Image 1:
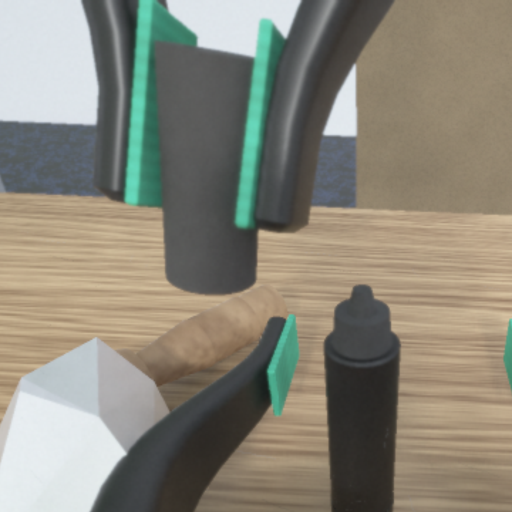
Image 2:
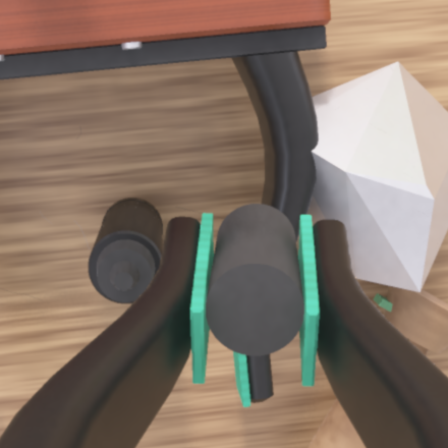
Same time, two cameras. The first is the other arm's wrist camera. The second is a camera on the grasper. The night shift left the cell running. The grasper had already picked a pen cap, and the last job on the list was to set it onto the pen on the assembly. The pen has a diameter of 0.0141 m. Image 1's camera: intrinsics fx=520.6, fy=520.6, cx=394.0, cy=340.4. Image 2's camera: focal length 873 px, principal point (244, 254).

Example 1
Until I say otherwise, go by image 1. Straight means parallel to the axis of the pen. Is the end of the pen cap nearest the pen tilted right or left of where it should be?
left
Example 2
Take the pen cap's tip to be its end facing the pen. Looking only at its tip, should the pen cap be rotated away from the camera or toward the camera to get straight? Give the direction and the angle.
Away from the camera, 4°
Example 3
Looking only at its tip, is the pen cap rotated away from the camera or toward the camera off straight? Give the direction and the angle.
Toward the camera, 4°
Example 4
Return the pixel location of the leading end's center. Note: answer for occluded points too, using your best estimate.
(212, 277)
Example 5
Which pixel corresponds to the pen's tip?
(362, 288)
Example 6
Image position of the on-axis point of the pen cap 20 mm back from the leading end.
(212, 178)
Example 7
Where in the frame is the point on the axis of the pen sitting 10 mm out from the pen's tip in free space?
(362, 246)
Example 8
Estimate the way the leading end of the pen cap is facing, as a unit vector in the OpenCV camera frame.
[-0.16, 0.87, 0.47]
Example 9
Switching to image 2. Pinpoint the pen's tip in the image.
(123, 281)
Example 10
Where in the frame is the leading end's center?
(256, 241)
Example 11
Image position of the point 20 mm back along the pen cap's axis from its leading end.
(255, 271)
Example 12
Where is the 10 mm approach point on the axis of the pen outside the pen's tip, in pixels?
(121, 291)
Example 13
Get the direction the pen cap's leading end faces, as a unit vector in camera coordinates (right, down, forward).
[0.02, -0.31, 0.95]
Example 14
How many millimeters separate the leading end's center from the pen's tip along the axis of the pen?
5 mm
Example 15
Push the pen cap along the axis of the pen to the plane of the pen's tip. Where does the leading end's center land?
(253, 237)
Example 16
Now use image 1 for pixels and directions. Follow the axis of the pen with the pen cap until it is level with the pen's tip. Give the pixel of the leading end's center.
(215, 297)
